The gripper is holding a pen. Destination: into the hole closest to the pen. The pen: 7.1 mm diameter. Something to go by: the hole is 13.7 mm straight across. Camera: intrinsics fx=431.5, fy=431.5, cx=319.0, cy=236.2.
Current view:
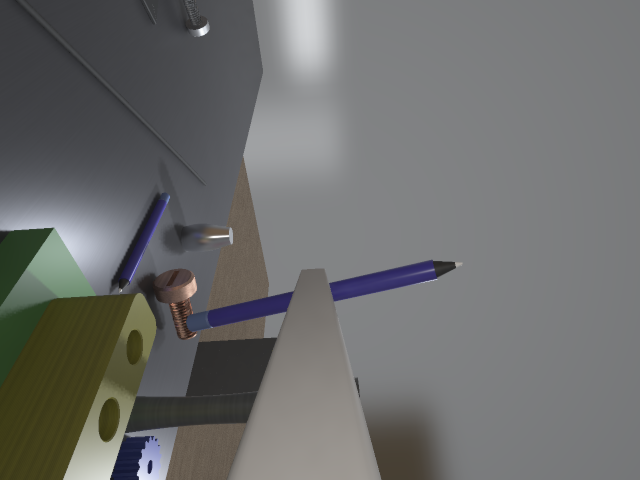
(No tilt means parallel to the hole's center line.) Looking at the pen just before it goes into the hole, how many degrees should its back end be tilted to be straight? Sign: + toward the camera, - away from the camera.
-17°

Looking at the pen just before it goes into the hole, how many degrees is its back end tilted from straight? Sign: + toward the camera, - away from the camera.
+17°

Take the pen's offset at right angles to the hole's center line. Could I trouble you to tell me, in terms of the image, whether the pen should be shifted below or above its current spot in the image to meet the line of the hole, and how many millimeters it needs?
Below, 8 mm

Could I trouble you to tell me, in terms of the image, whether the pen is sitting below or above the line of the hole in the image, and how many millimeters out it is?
Above, 8 mm

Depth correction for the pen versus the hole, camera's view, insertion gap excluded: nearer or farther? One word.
nearer

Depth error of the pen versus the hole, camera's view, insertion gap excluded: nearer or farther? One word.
farther

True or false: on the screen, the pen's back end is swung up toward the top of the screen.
True

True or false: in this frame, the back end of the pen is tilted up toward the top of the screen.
True

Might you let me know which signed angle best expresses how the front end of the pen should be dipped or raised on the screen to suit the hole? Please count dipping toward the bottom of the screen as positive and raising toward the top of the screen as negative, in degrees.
-7°
